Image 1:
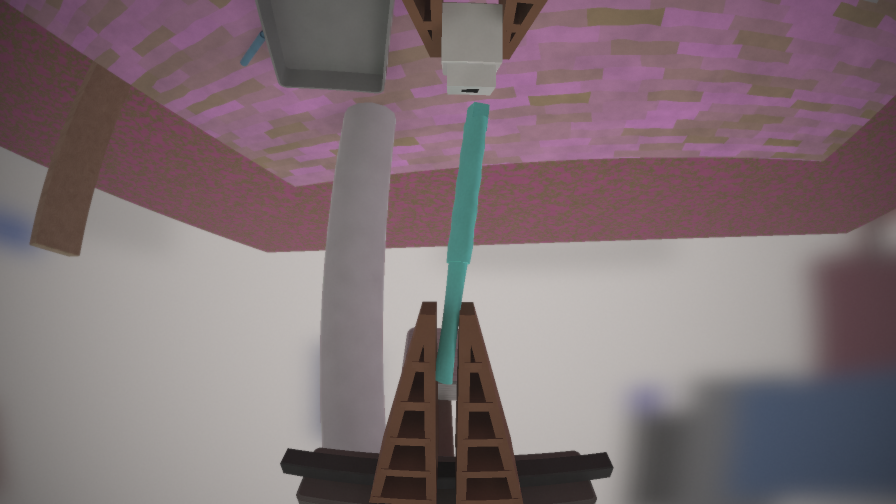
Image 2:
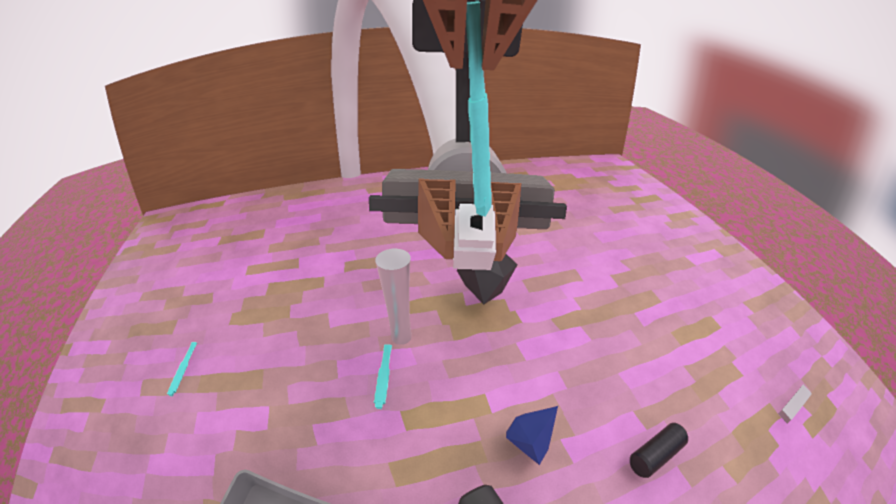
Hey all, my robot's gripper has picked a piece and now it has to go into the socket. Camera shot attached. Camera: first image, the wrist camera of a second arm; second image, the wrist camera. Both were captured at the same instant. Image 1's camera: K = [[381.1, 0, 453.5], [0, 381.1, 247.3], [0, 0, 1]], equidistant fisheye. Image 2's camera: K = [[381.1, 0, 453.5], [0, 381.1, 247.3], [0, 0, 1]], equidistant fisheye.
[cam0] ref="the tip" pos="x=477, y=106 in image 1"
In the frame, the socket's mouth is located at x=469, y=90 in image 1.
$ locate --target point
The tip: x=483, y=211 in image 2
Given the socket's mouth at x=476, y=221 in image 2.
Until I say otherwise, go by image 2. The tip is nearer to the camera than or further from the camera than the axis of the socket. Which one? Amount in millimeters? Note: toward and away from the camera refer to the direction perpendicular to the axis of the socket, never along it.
Further, 2.1 mm
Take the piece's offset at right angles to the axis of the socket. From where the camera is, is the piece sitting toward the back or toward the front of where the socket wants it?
back
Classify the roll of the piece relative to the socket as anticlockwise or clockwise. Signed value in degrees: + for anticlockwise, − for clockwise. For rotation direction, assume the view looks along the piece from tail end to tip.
-21
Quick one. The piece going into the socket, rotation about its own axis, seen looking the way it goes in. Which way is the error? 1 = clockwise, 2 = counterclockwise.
1
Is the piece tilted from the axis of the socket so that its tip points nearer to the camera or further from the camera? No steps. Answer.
Nearer
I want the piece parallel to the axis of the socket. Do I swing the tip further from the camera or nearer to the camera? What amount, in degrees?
Further, 21°
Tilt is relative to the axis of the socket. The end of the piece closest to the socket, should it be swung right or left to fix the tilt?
It should be swung left.
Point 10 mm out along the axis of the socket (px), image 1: x=469, y=124
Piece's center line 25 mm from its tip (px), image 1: x=467, y=190
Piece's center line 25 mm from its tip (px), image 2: x=480, y=151
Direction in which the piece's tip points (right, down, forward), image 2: [0.08, 0.75, 0.65]
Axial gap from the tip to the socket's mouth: 4.8 mm
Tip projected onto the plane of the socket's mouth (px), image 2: x=482, y=217
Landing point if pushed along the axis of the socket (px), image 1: x=477, y=90
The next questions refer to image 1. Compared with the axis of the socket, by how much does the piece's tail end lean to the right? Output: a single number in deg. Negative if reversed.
-5
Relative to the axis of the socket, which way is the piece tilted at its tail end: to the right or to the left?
Left
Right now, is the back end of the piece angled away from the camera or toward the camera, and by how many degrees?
Toward the camera, 23 degrees
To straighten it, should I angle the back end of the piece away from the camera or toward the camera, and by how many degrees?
Away from the camera, 23 degrees
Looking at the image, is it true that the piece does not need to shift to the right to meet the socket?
Yes
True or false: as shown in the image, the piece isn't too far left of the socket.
True
